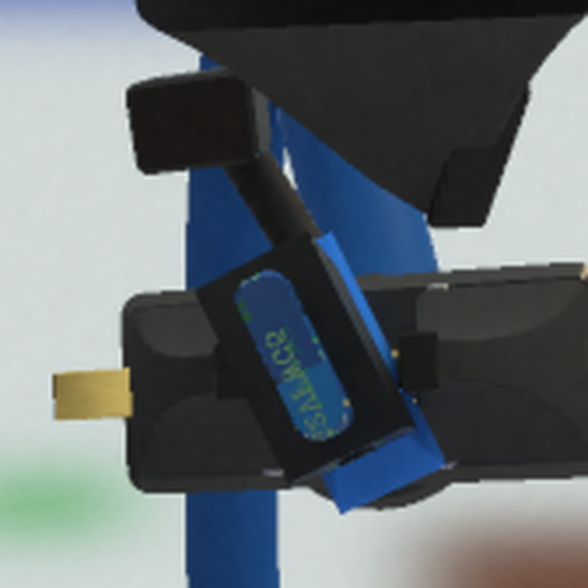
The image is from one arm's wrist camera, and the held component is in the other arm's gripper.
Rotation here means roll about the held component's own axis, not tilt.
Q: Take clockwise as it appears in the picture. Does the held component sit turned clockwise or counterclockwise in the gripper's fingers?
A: counterclockwise

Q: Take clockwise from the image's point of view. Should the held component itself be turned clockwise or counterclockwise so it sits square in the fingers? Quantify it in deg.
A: clockwise, 24 degrees

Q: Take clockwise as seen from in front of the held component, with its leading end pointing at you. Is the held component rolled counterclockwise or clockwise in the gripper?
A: counterclockwise
